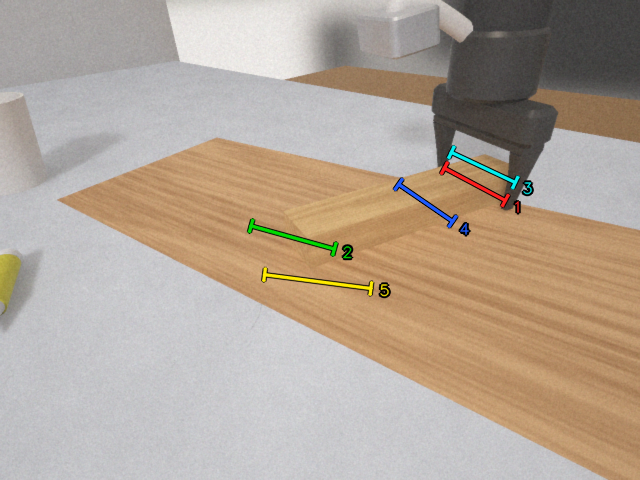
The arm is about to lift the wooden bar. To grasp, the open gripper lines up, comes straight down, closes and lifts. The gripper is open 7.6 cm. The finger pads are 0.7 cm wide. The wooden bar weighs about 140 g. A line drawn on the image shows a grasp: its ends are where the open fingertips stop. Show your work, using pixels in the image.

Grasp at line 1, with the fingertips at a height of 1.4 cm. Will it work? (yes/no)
Open fingertips: (444, 168) and (505, 200)
Way in: clear.
The fingers overlap it by 1.2 cm from their tips.
Width at the pads: 4.3 cm
Once gripped, the pads press on it head-on.
Weight: about 140 g
Center of mass: (410, 203), 6.7 cm horizontally from the middle of where it's gripped
The pads can hold that.
Answer: yes
